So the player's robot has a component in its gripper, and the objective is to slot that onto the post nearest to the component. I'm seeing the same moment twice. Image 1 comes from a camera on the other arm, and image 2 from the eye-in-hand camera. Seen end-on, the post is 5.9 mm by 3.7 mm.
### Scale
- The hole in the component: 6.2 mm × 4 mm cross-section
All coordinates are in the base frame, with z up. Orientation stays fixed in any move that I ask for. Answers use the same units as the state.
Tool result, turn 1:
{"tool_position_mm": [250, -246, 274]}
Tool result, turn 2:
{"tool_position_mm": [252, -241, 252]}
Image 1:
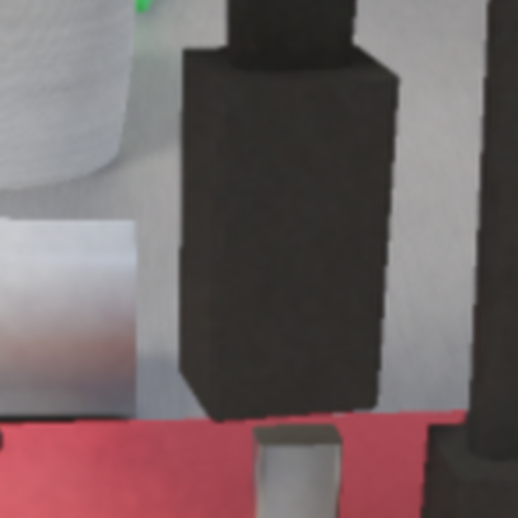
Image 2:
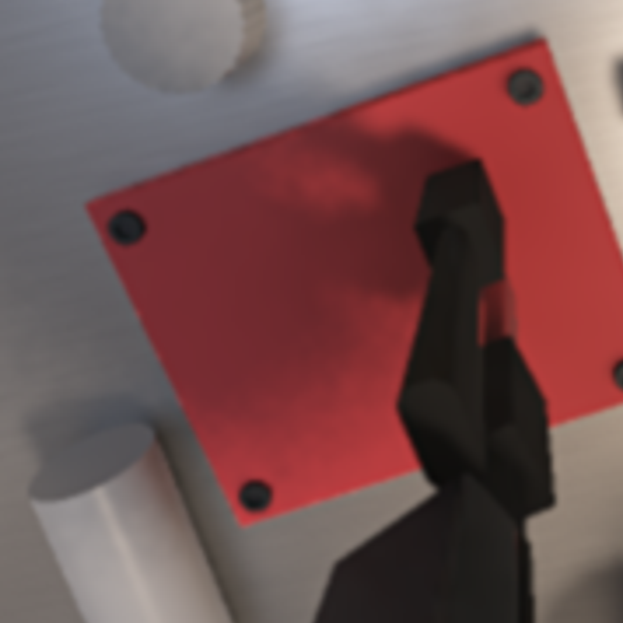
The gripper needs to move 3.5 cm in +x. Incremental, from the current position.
[35, 0, 0]
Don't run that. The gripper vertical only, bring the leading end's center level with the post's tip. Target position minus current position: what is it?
[0, 0, -3]
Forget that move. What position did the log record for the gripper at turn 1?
[250, -246, 274]
